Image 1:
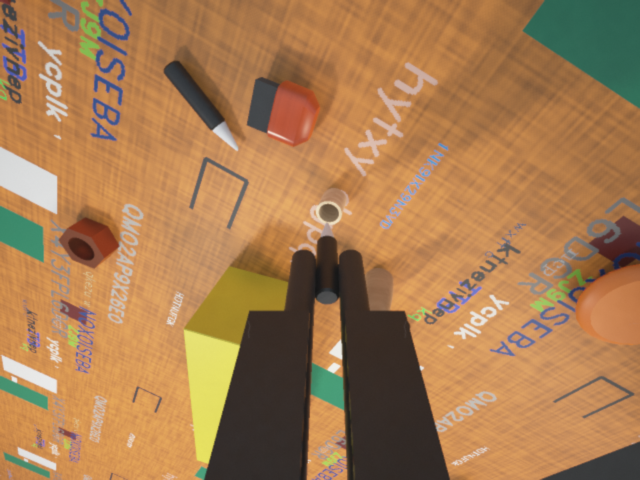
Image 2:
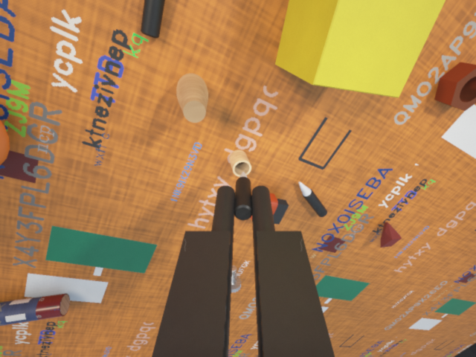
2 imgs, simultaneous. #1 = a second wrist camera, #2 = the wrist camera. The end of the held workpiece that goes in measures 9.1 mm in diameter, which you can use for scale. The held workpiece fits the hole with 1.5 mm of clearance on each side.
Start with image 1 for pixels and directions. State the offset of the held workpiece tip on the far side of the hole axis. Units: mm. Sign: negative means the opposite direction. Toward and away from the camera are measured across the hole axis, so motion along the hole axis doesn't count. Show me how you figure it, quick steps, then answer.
Image 1: tip at [327, 223], hole at [328, 213]
Image 2: tip at [243, 172], hole at [242, 168]
Let g be the gap along the axis, d the offset away from image 1's camera, and s the offset to the right in image 1
s ≈ 1.3 mm
In image 1 it looks 5.7 mm out along the axis: 0.5 g + 0.86 d - 0.01 s = 5.7
In image 2 it looks 3.2 mm out along the axis: 0.54 g - 0.68 d - 0.5 s = 3.2
Solving: g = 8.9 mm, d = 1.4 mm
Answer: 1.4

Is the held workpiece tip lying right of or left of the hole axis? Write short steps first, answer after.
Tip at [327, 223], hole at [328, 213]
Gap along the axis ≈ 8.9 mm
Pushed straight in, it lands at [330, 216]
Its miss has a component of 2.3 px right
Scale that way ≈ 1.73 px/mm
Offset = 2.3 / 1.73 = 1.3 mm
Answer: Right

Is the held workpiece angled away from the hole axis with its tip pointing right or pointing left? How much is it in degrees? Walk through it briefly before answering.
Tip at [327, 223]
50 mm back along its center line: [327, 291]
If it were straight, that would be at [304, 280]
The difference has a component of 25.1 px right
At about 2.28 px/mm, that's 25.1 / 2.28 = 11.0 mm
Its back end leans asin(11.0 / 50) = 13° that way, so its tip points left
Answer: Left, 13°

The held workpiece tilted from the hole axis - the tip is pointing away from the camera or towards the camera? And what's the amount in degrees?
Towards, 2°

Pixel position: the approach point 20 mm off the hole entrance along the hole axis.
[321, 230]

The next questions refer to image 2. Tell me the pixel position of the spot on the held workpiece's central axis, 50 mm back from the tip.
[243, 209]

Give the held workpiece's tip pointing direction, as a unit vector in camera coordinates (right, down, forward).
[0.00, -0.45, 0.89]

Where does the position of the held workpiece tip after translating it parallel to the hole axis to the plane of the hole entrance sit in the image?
[241, 166]
